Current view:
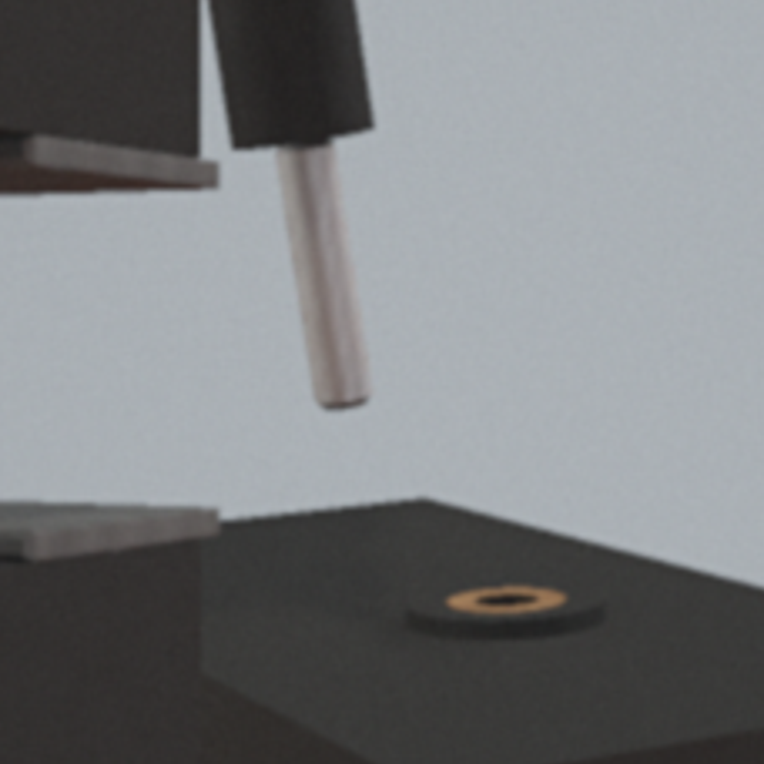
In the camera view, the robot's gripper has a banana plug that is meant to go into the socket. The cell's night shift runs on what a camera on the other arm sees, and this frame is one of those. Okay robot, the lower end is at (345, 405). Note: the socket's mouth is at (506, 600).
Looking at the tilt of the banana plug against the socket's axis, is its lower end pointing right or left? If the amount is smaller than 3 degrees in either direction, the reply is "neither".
right

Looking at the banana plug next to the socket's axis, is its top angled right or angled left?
left

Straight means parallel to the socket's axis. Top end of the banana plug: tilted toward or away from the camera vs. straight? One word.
toward

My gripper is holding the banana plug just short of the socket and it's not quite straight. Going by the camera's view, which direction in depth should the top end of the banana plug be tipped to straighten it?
Away from the camera

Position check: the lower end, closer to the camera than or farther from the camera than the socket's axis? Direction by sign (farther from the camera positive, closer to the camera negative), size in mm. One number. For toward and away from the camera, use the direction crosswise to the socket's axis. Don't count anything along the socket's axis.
-6.2

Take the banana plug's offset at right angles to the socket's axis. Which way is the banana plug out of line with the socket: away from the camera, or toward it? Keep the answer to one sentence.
It is out of line toward the camera.

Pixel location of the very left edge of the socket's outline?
(473, 601)

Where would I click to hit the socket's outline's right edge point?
(539, 599)

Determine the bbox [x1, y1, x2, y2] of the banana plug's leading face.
[324, 400, 366, 410]

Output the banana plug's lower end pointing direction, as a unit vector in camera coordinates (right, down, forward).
[0.14, 0.98, 0.17]

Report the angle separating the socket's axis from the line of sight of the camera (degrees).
79 degrees

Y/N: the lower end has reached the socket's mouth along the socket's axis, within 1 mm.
no

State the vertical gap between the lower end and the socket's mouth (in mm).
14.9 mm

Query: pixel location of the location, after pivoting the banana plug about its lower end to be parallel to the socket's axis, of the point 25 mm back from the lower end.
(329, 28)
